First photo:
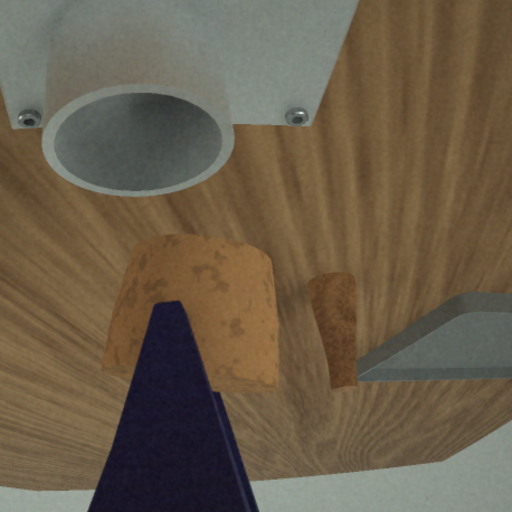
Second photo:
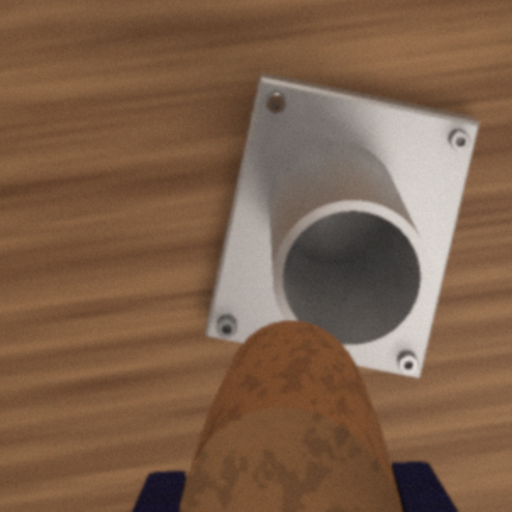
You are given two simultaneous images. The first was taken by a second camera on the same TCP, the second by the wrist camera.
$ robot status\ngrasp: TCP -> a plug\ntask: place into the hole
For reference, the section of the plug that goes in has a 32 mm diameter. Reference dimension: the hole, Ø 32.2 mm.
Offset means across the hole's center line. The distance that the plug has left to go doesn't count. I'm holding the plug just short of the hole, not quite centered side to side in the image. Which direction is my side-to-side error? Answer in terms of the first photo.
Rightward.
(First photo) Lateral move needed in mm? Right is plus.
-11 mm
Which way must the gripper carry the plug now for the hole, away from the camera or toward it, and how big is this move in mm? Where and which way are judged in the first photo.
Toward the camera, 13 mm.
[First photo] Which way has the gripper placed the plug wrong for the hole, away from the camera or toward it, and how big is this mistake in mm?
Away from the camera, 13 mm.
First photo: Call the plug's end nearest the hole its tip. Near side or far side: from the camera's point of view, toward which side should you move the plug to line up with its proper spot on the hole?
Near side
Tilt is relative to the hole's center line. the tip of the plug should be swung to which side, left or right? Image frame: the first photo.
left
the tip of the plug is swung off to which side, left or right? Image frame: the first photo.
right
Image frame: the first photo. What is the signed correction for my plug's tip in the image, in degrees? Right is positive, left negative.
-9°
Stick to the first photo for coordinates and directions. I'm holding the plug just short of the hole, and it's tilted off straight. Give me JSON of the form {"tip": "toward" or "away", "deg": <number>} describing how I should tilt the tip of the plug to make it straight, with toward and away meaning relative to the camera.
{"tip": "away", "deg": 8}
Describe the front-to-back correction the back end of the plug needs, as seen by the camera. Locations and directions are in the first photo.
Leaning toward the camera
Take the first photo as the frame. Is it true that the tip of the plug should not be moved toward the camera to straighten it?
Yes
